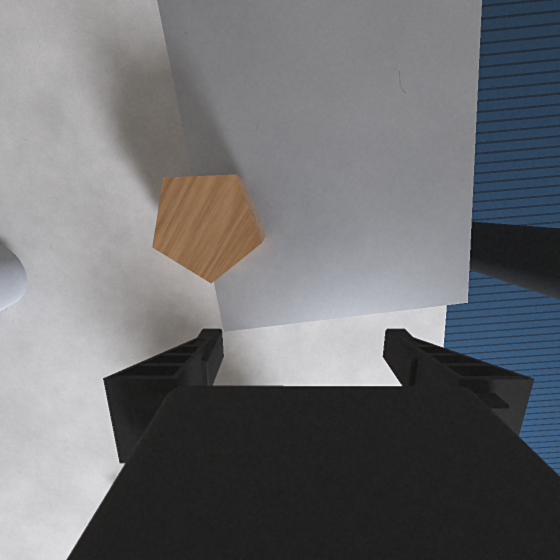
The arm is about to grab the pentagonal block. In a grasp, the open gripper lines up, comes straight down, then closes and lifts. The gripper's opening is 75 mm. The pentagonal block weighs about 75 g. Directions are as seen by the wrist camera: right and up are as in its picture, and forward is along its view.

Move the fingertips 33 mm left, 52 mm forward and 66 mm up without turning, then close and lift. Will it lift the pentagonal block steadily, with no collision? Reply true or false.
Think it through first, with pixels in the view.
Open fingertips: (190, 224) and (303, 224)
Their height above the table: 26 mm
Way in: a finger hits the pentagonal block at (182, 238).
Answer: false

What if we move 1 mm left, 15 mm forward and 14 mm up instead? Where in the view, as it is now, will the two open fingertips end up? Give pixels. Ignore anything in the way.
(227, 309) and (370, 309)

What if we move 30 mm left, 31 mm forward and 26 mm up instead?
(182, 286) and (311, 286)

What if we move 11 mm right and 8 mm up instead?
(247, 325) and (407, 325)

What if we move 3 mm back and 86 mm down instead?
(221, 533) and (386, 534)

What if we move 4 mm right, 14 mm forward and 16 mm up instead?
(236, 306) and (380, 306)
